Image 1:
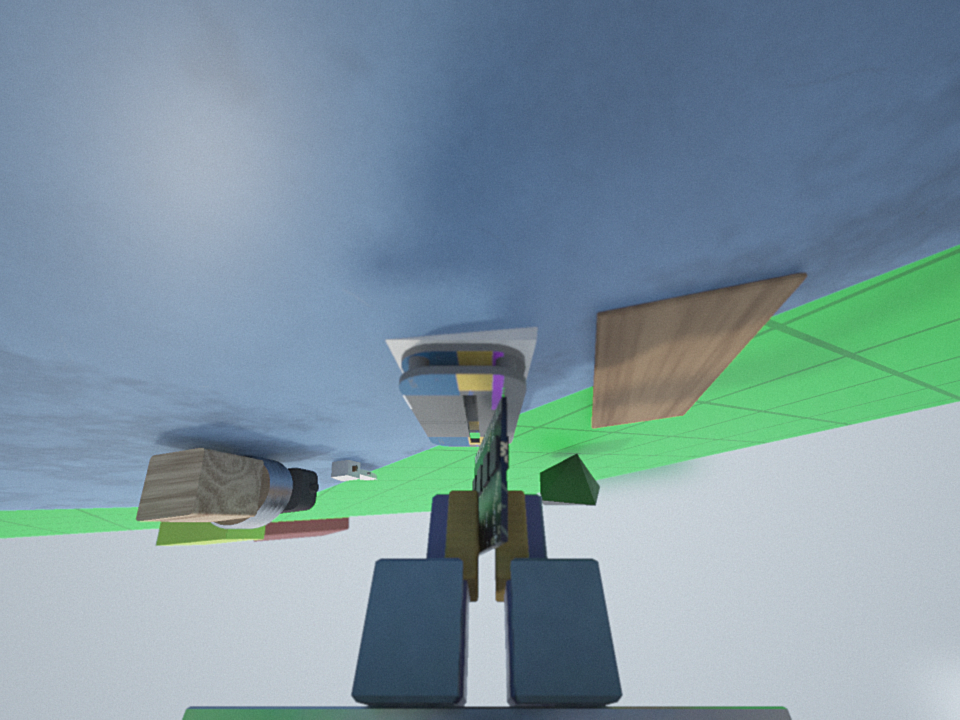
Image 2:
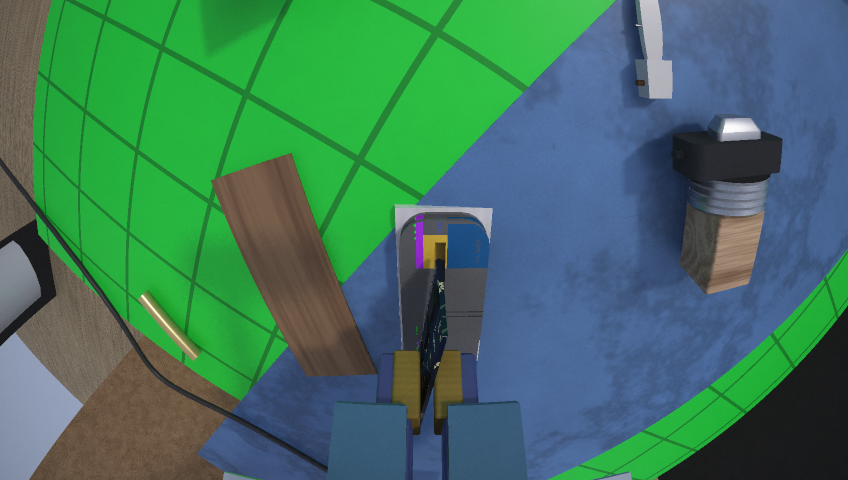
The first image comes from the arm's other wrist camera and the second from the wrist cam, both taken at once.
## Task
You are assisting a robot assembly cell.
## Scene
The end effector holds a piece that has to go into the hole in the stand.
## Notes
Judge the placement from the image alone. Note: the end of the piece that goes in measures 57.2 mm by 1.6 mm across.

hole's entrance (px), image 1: x=473, y=423
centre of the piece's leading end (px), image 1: x=487, y=432
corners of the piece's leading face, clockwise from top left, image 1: x=500, y=397, x=506, y=397, x=478, y=456, x=474, y=456
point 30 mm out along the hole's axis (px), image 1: x=471, y=520
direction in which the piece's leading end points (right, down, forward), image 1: [0.02, -0.87, 0.50]
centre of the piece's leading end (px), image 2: x=426, y=317
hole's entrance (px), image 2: x=438, y=309
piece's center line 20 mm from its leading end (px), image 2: x=427, y=357
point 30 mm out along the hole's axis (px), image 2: x=441, y=364
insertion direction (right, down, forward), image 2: [0.00, -0.45, 0.89]
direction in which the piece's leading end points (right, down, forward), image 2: [-0.02, -0.54, 0.84]
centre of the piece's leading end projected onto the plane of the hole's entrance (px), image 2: x=426, y=312
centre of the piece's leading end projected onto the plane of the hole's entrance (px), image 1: x=487, y=423
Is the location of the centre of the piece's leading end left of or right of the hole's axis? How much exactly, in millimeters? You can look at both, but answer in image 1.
4.9 mm right
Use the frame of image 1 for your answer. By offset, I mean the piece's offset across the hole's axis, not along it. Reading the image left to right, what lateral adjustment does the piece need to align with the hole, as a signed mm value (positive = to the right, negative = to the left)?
-4.9 mm
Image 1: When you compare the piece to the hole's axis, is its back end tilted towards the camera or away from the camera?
towards
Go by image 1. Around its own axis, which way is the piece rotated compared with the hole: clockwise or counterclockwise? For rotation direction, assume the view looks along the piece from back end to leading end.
clockwise
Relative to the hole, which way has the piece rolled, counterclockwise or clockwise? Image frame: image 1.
clockwise
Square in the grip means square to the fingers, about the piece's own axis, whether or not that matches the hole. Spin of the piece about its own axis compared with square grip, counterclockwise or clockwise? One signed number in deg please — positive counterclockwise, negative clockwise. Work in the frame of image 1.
-8.7
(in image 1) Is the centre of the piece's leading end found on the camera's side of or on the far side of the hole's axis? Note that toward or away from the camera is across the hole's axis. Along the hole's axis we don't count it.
camera's side
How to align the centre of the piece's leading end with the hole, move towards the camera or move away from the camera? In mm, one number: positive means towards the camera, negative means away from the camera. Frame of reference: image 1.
-1.2
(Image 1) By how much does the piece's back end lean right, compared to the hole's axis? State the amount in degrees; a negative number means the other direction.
-1.2
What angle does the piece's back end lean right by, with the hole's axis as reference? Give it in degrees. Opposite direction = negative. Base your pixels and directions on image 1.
-1.2
